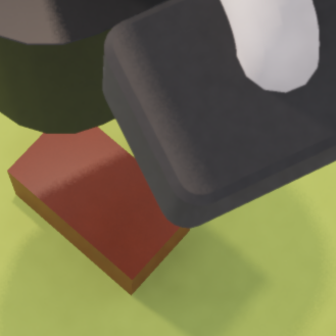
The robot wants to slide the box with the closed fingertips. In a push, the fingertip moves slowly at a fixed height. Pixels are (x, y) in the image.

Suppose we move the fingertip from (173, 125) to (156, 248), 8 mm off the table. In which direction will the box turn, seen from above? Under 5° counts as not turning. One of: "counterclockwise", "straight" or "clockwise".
clockwise
